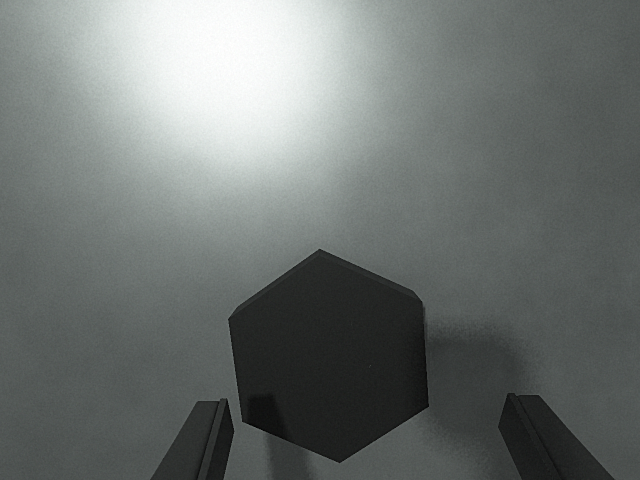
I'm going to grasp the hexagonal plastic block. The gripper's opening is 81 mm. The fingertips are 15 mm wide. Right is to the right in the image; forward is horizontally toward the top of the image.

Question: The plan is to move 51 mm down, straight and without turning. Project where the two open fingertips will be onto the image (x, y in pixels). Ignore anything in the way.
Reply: (260, 344) and (447, 340)

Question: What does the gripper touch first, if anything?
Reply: The hexagonal plastic block
